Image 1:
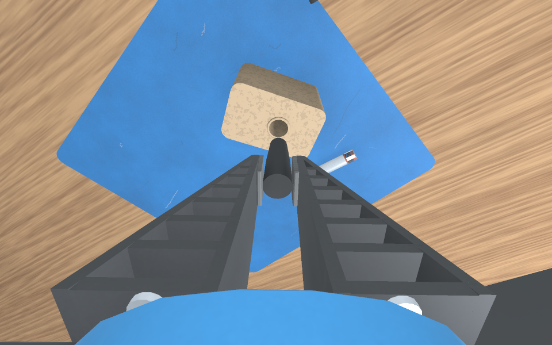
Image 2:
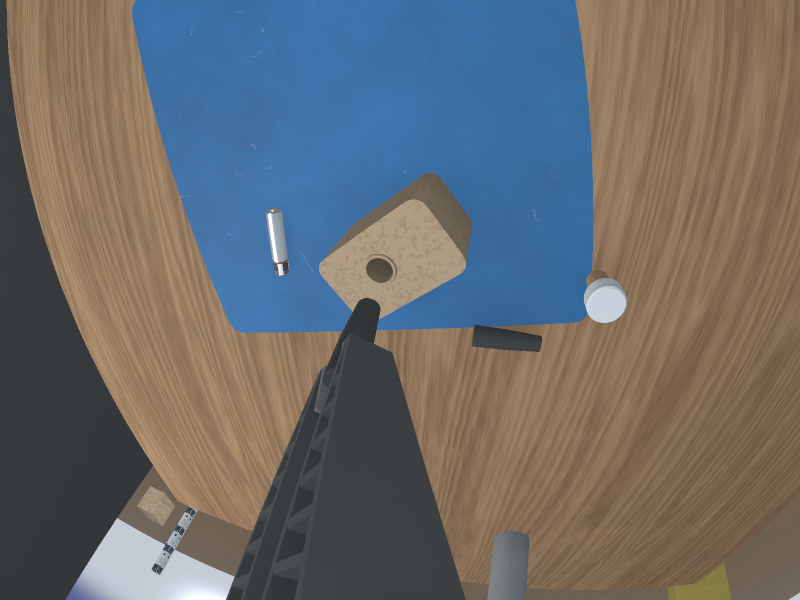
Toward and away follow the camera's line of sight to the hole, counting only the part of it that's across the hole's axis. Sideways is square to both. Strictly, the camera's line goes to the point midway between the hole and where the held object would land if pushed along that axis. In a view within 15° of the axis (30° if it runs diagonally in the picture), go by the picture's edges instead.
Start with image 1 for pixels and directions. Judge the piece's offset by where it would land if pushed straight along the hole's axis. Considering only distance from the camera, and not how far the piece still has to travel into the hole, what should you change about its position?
Move it farther from the camera
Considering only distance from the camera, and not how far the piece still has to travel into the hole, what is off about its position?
It is too close to the camera
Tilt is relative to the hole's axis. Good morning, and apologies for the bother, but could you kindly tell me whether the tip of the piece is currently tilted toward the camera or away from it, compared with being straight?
Away
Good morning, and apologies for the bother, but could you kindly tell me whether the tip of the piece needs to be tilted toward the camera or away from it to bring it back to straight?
Toward
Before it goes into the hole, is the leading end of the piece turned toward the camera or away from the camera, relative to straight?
away
